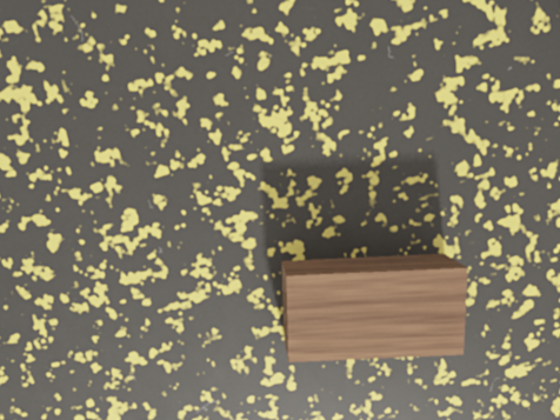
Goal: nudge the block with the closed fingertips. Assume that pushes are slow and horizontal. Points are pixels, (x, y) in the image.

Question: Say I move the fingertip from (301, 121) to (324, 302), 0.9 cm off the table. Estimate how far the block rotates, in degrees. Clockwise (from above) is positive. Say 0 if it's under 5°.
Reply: -38
